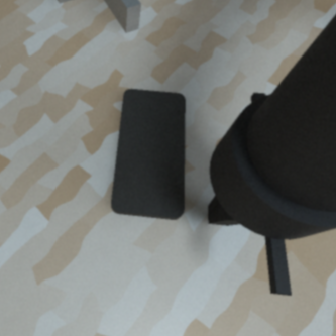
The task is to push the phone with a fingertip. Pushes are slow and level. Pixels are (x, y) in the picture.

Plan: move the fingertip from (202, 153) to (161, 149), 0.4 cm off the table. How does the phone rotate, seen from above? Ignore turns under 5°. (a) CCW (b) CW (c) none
c
